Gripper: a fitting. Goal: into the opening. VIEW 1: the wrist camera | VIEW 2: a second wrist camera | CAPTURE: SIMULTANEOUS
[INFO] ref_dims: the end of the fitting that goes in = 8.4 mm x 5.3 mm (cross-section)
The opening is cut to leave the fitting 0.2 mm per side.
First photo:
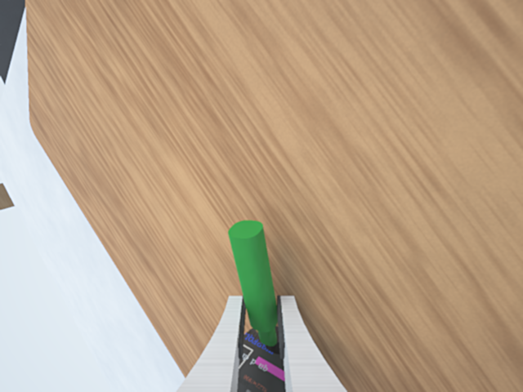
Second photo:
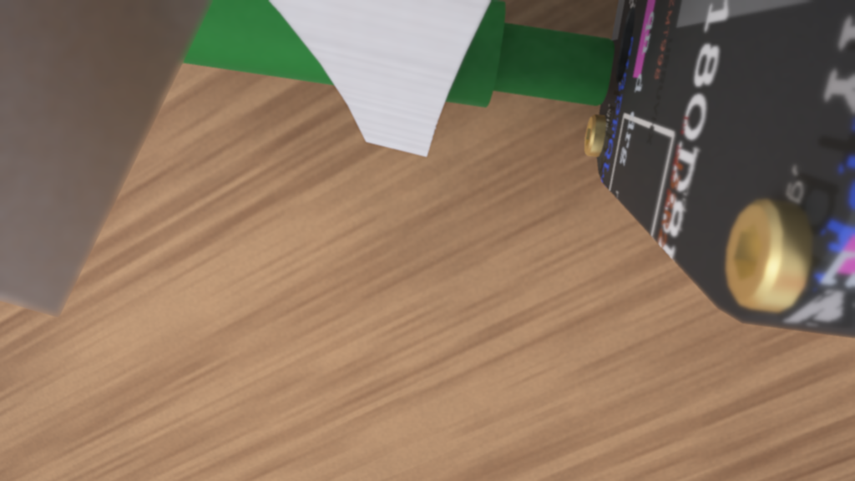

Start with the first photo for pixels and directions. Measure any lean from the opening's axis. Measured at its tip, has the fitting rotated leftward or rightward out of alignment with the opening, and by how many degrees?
Rightward, 2°
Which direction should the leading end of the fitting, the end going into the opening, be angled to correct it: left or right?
left
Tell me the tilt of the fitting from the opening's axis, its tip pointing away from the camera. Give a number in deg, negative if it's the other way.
6
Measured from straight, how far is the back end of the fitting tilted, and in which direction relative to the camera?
6°, toward the camera
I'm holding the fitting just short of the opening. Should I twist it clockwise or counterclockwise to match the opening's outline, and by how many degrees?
Clockwise, 12 degrees.
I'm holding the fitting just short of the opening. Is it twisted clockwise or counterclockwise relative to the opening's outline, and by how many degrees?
Counterclockwise, 12 degrees.
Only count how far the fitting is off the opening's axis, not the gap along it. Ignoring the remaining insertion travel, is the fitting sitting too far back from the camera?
Yes.
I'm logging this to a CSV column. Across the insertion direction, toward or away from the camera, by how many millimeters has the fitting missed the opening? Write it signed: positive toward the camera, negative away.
-2.4
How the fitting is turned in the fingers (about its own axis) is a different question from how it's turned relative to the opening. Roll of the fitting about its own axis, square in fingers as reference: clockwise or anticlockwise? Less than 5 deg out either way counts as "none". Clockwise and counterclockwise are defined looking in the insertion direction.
Clockwise
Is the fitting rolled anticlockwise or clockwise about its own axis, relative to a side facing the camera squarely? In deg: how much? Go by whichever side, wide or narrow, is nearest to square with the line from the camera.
Clockwise, 33 deg
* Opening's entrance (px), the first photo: (275, 346)
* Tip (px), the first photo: (268, 340)
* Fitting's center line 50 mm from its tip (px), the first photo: (250, 254)
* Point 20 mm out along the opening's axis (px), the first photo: (270, 312)
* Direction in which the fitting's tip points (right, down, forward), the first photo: [0.15, 0.90, 0.42]
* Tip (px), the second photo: (605, 73)
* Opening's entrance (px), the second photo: (625, 45)
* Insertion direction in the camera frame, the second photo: [0.99, 0.13, -0.07]
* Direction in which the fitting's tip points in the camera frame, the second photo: [0.99, 0.14, 0.03]
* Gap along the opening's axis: 1.8 mm
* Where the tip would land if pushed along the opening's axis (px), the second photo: (619, 74)
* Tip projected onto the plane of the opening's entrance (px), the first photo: (269, 343)
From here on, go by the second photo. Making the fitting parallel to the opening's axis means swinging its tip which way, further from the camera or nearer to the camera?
Nearer
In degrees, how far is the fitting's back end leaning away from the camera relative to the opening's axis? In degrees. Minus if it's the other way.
-5
